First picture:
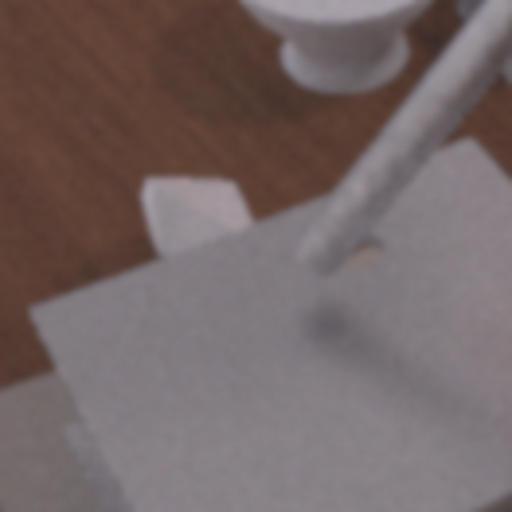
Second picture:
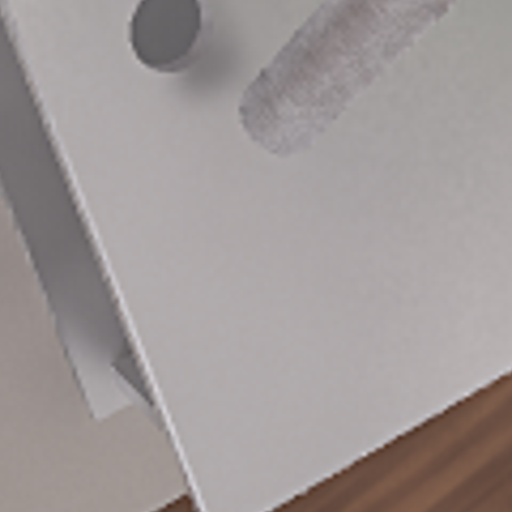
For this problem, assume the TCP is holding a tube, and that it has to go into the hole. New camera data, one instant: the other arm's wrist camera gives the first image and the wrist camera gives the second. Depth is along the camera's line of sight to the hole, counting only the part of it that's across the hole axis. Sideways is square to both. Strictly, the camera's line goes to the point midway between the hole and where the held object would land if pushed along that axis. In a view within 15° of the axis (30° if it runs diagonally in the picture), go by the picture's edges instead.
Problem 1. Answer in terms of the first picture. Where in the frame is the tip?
(315, 256)
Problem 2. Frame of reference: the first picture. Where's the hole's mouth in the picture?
(358, 251)
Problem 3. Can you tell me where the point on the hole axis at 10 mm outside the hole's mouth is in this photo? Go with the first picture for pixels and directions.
(354, 205)
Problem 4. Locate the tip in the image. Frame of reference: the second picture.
(279, 114)
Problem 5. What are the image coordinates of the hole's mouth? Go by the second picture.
(171, 28)
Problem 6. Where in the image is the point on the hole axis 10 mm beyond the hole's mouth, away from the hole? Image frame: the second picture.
(218, 55)
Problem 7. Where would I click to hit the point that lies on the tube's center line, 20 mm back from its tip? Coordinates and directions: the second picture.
(362, 27)
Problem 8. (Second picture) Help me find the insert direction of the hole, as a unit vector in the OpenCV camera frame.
[-0.36, -0.12, 0.93]
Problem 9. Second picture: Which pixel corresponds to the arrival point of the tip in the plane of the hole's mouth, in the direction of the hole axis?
(243, 93)
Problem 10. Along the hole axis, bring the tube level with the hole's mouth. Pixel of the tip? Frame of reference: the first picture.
(319, 291)
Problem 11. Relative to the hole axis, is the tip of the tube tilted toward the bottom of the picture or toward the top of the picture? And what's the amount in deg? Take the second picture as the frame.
Down, 28.2°
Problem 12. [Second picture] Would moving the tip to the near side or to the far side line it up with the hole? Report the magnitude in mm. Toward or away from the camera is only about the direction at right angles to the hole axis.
Near side, 9.5 mm
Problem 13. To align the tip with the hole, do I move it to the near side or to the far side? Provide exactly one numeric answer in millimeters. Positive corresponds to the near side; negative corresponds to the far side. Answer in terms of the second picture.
9.5
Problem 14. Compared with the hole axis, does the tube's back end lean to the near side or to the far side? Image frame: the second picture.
Near side
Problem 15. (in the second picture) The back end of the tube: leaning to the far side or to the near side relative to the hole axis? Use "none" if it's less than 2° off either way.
Near side
